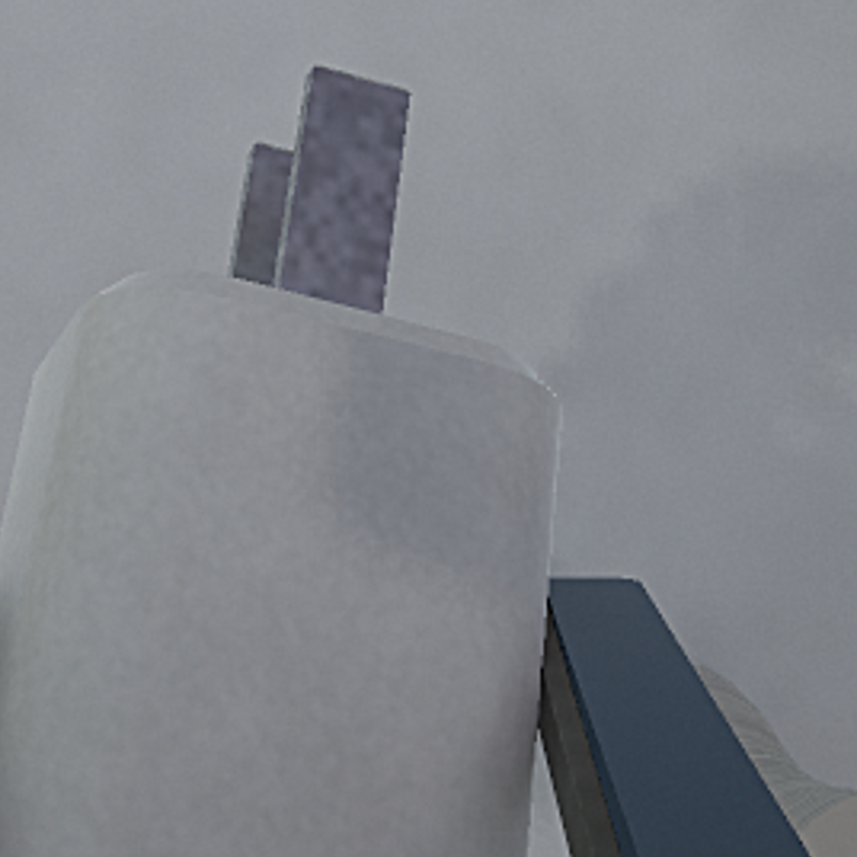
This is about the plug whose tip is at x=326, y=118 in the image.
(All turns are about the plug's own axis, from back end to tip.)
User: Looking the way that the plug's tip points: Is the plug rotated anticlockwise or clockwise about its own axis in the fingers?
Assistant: Clockwise
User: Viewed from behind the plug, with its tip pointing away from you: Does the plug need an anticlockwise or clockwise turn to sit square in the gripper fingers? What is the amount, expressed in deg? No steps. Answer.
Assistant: Anticlockwise, 16°
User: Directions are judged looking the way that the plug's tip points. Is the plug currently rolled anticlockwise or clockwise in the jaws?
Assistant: Clockwise
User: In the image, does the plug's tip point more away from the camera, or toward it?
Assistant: Away
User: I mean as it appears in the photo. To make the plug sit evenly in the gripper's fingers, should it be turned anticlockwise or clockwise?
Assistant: Anticlockwise
